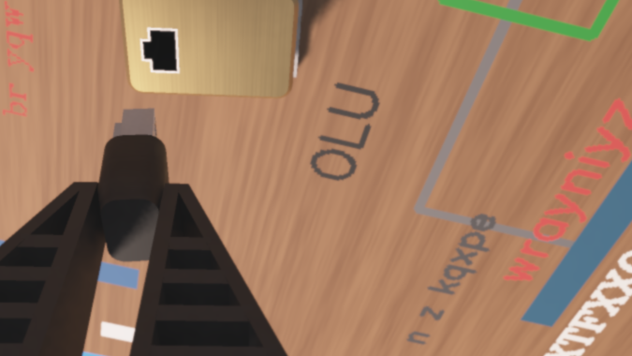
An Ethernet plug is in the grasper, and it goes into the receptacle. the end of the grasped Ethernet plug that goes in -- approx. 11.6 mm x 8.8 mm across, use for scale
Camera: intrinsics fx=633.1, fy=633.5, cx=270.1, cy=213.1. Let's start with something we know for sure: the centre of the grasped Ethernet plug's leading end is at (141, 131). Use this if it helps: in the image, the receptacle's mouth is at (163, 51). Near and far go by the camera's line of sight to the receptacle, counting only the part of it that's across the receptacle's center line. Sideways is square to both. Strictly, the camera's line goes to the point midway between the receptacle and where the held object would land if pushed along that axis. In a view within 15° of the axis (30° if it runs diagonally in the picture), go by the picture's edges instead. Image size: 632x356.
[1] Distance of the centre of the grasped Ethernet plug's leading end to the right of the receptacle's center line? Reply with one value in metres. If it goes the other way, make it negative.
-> 0.0003
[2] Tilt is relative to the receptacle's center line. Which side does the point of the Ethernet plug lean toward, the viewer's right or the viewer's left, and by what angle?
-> The viewer's left, 6°
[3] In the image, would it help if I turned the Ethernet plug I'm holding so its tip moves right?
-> Yes
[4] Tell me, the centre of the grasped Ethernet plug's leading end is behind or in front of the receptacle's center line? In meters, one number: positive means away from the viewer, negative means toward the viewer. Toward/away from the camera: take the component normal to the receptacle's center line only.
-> -0.0007
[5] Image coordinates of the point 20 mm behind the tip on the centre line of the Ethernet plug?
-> (136, 184)
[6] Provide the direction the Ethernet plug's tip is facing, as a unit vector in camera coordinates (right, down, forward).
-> [-0.11, -0.63, 0.77]
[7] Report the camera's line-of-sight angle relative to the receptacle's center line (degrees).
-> 26
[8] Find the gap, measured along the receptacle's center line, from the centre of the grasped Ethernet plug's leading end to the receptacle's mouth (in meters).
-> 0.0431
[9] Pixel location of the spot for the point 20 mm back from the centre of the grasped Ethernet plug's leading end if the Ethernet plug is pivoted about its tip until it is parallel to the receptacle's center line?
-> (126, 184)
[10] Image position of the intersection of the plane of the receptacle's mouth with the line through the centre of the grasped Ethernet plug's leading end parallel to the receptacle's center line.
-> (165, 49)
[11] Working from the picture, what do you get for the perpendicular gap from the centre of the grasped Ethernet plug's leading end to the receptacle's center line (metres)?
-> 0.0008
